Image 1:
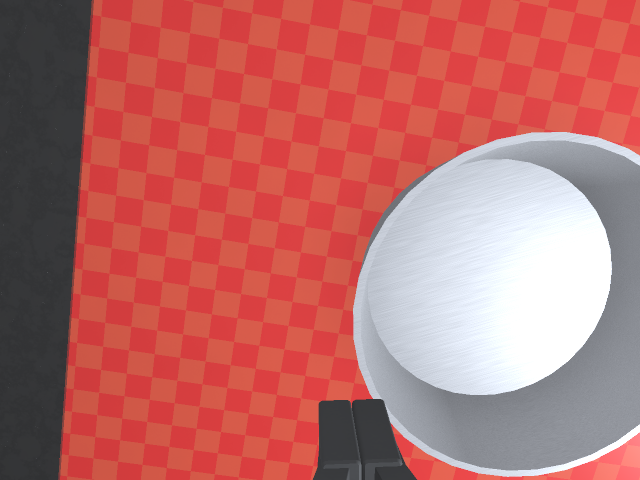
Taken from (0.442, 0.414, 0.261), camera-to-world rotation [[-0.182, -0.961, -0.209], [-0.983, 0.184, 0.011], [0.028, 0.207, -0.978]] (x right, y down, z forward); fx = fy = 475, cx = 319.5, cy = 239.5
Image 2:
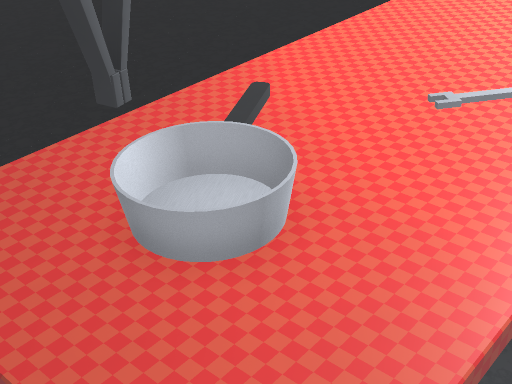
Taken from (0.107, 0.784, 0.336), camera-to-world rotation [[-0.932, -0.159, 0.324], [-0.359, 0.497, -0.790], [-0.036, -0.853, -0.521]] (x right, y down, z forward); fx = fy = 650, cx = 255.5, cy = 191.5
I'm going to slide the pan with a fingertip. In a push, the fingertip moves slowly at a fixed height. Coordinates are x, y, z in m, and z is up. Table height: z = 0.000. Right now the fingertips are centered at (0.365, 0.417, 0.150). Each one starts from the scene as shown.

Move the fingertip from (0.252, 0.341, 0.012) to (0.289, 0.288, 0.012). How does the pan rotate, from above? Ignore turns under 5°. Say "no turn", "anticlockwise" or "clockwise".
anticlockwise

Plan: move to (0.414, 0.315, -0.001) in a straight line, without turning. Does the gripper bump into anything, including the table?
Yes.

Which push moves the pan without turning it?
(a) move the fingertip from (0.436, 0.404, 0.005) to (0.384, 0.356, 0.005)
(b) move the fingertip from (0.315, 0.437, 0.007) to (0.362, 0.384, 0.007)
(a)
